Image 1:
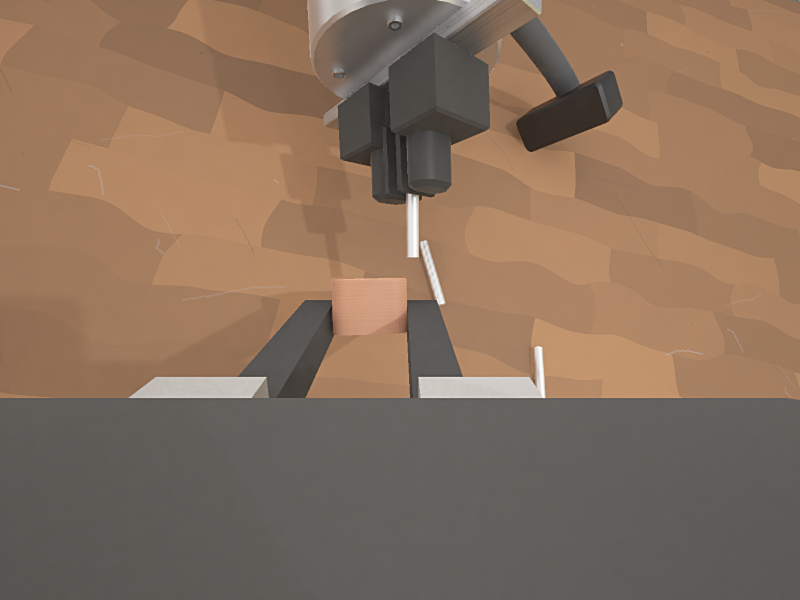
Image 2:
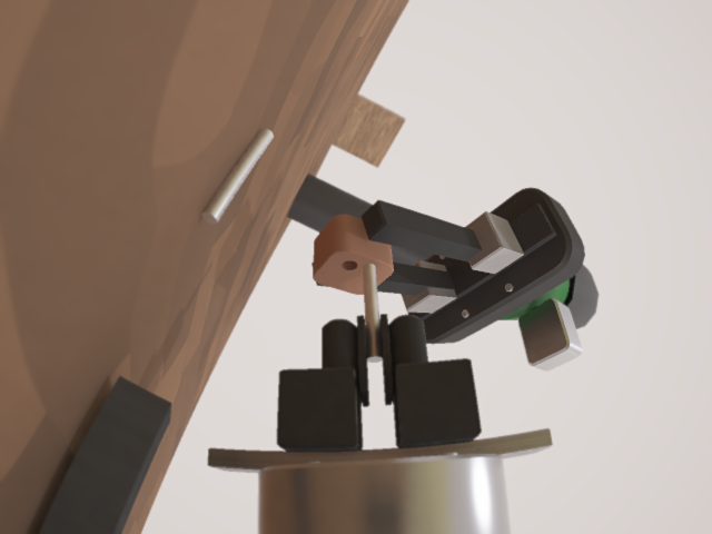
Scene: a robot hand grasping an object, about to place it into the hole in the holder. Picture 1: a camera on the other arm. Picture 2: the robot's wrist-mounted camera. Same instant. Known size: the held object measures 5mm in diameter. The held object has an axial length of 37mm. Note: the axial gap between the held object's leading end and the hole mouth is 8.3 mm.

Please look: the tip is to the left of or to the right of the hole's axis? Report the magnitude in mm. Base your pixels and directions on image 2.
right, 7 mm

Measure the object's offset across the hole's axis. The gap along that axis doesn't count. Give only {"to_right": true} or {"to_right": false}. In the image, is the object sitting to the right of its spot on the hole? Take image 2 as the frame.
{"to_right": true}

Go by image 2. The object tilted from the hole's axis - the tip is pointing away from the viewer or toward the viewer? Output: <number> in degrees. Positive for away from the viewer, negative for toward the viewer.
1

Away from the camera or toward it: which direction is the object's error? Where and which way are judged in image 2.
Toward the camera.

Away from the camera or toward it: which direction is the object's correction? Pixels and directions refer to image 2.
Away from the camera.
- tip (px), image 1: (412, 257)
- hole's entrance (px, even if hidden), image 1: (382, 279)
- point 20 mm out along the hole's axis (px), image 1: (380, 228)
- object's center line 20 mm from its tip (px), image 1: (412, 206)
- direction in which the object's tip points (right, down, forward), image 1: [0.01, 1.00, 0.02]
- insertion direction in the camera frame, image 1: [0.02, 1.00, 0.03]
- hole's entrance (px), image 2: (349, 265)
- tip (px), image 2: (368, 267)
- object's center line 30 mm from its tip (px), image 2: (373, 340)
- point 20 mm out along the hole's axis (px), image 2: (350, 309)
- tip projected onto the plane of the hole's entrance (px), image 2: (367, 249)
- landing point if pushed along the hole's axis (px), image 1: (413, 278)
